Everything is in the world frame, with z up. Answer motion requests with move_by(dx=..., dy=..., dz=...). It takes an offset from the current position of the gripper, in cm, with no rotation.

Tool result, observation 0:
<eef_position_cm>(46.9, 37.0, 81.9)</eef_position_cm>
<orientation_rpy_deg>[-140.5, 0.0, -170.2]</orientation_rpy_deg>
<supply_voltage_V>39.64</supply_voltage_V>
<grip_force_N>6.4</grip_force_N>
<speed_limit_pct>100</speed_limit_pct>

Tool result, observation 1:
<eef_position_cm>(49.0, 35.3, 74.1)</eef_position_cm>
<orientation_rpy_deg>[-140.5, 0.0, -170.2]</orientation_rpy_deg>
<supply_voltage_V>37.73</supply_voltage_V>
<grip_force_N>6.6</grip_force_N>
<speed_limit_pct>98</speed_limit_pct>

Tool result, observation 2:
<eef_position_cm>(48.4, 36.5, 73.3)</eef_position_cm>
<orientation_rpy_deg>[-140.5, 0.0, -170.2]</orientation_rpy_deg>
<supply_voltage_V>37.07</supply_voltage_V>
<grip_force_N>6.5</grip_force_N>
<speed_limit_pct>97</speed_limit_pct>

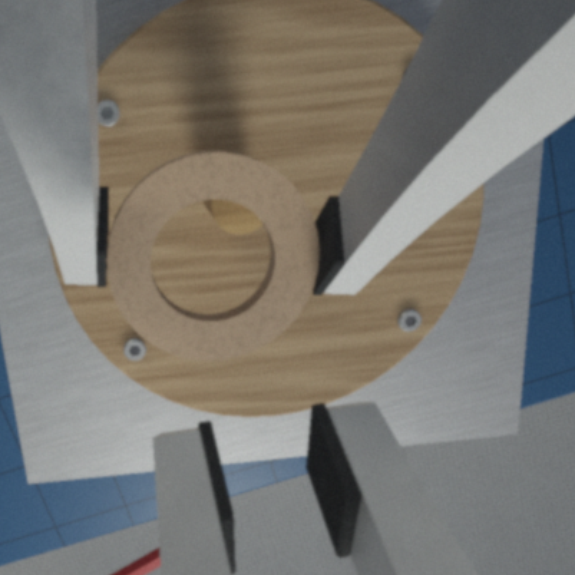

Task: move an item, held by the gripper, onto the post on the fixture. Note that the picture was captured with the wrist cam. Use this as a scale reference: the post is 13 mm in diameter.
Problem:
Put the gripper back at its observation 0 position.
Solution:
move_by(dx=-1.5, dy=0.5, dz=8.6)

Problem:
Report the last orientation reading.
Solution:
[-140.5, 0.0, -170.2]
